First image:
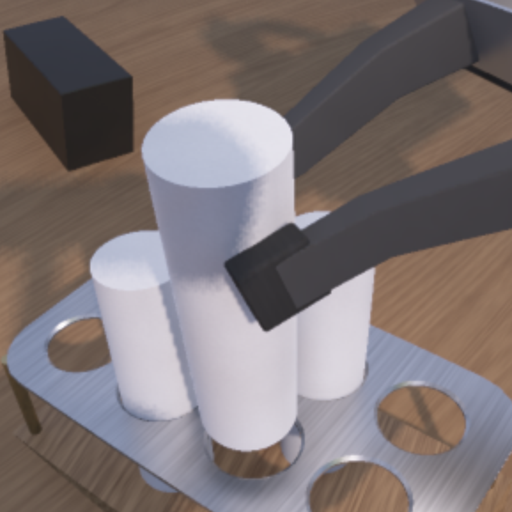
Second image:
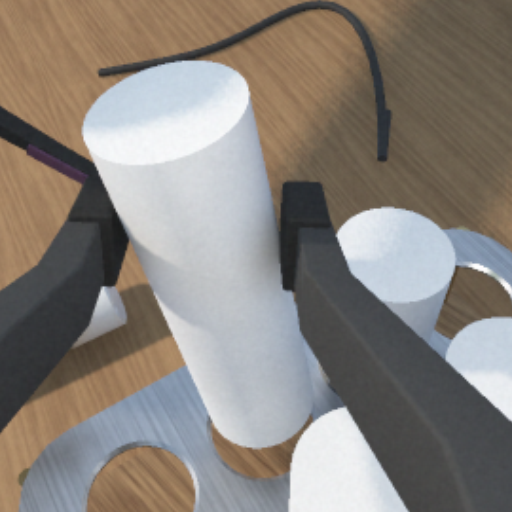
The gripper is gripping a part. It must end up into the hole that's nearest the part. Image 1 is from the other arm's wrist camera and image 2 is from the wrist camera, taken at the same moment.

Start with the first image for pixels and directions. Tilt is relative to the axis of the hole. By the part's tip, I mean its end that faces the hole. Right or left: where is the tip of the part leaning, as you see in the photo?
right

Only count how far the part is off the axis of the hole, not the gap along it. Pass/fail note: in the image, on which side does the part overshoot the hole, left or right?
Left

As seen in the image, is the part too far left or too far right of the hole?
Too far left

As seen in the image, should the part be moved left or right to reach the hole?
Right

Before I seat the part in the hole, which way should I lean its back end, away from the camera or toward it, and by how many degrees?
Away from the camera, by 9 degrees.
